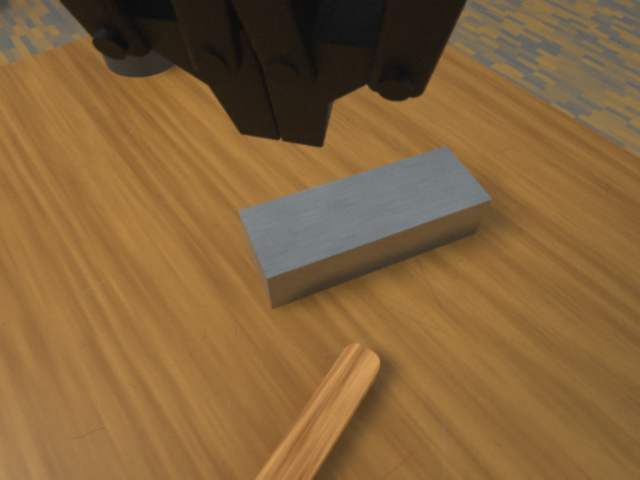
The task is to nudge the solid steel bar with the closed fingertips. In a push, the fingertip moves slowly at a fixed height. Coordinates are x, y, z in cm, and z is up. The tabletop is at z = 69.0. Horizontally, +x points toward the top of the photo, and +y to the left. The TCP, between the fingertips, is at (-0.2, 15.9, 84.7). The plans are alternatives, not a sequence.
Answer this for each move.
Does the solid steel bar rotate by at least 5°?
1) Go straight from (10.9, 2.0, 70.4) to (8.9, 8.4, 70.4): No.
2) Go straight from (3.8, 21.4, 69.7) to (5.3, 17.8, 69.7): No.
